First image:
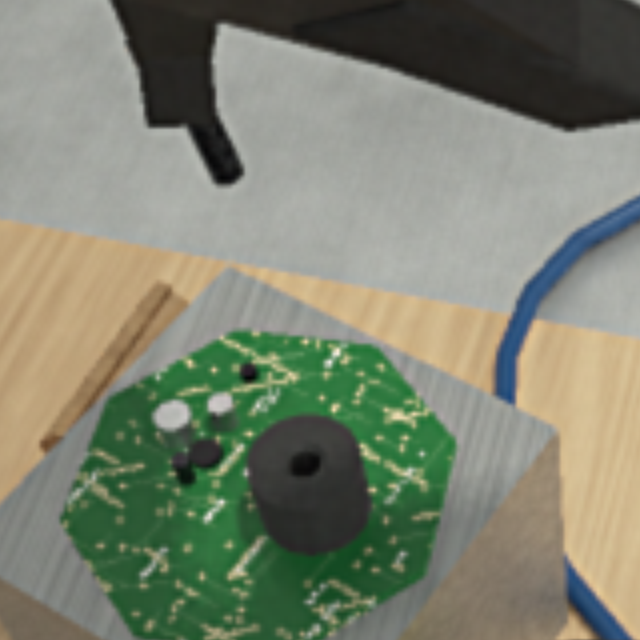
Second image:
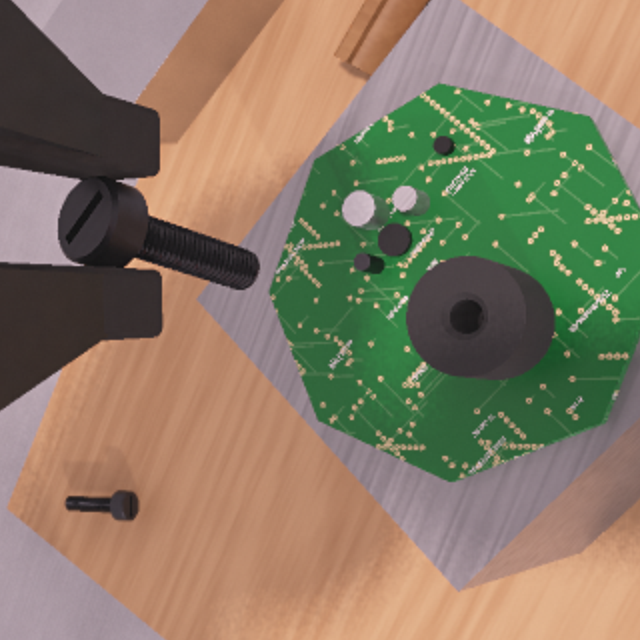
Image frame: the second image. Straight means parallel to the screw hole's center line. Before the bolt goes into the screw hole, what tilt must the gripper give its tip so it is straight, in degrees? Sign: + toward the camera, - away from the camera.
-11°

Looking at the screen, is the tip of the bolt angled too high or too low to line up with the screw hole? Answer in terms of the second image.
Too low

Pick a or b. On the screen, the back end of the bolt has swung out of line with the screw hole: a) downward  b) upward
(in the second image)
b

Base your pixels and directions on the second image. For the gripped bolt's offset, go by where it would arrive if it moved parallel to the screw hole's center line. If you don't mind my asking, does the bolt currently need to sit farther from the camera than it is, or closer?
farther
